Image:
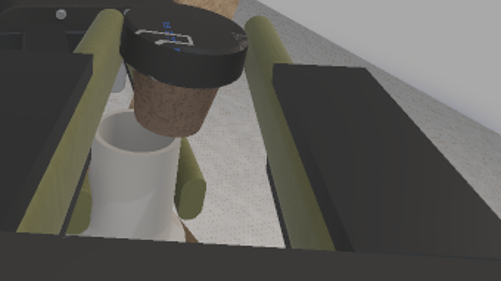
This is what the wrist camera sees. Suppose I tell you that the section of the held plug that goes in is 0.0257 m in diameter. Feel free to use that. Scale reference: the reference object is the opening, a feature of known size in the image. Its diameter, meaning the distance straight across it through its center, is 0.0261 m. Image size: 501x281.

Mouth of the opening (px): (137, 130)
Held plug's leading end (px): (168, 117)
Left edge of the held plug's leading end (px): (134, 111)
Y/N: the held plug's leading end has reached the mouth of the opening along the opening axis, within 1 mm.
No
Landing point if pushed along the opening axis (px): (162, 168)
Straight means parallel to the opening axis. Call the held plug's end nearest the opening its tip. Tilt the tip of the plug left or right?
Right
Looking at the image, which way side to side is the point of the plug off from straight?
Left
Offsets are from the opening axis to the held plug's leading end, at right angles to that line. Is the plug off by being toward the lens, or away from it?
Toward the lens, 20 mm.
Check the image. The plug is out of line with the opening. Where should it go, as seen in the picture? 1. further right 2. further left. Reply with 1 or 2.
2
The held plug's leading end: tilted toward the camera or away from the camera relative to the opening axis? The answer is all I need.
Away
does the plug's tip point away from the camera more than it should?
yes
